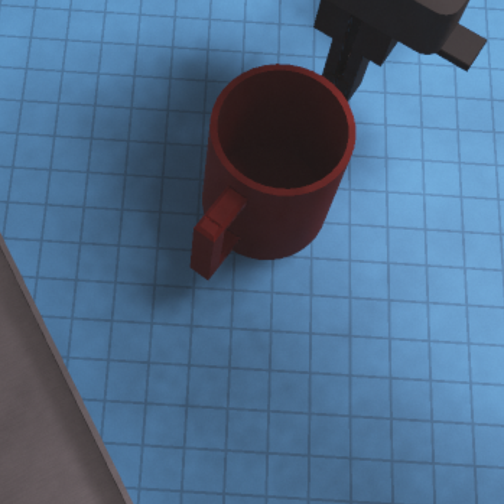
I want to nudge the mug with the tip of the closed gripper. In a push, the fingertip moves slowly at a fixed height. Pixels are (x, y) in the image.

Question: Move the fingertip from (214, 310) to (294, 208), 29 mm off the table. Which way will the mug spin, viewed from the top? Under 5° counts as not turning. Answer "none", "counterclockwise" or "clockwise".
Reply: counterclockwise
